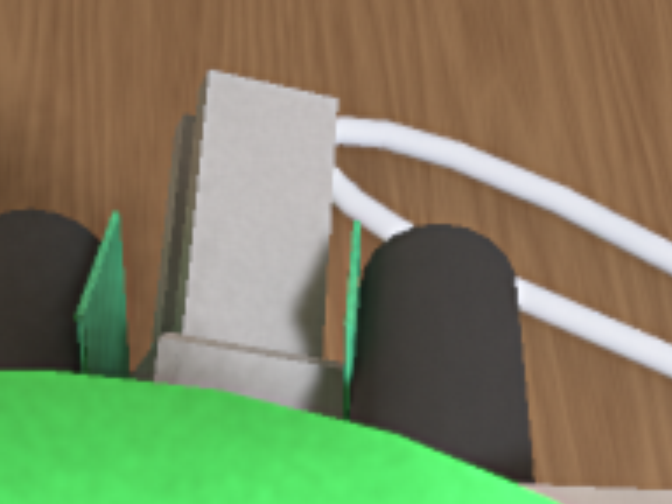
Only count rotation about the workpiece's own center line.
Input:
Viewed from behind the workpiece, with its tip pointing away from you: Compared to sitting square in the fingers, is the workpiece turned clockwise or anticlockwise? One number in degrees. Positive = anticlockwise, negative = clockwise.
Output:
-21.1
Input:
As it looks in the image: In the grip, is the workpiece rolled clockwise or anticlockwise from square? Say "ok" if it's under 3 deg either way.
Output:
Clockwise
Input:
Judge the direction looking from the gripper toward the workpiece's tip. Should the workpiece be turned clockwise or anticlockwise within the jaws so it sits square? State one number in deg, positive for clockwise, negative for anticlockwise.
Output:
-21.1
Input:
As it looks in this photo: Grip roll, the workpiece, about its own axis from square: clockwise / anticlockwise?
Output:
Clockwise
